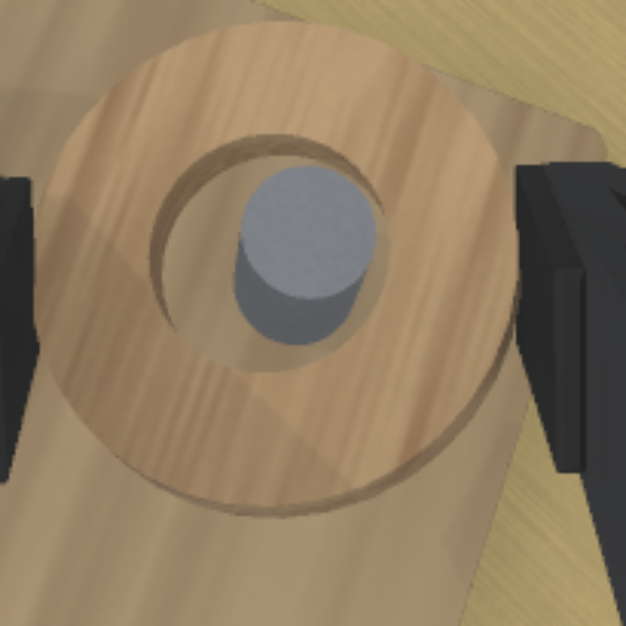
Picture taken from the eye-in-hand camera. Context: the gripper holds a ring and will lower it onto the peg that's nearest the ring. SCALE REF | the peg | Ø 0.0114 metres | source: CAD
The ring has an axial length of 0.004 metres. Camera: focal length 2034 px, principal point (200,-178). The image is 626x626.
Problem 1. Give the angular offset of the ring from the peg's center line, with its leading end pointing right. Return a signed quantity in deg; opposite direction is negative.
12
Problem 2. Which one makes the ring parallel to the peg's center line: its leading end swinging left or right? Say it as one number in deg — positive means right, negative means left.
-12
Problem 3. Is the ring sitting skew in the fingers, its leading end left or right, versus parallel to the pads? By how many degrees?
8° right
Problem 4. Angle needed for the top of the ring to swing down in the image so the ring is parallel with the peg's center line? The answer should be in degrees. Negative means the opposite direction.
2
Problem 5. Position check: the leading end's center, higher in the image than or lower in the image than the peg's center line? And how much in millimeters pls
10.8 mm lower
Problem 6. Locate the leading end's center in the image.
(278,268)
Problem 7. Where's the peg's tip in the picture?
(308,231)
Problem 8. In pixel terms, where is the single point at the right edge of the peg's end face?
(376,231)
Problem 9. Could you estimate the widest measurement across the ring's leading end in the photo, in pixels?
482
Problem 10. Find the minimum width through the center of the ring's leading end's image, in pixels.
463
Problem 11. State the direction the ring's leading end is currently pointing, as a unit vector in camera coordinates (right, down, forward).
[0.18, 0.47, 0.86]
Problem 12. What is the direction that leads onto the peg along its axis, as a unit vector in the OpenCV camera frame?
[-0.02, 0.44, 0.90]
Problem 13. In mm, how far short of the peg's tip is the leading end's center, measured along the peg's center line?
30.5 mm
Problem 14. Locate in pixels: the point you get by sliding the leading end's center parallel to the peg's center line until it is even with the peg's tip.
(257,360)
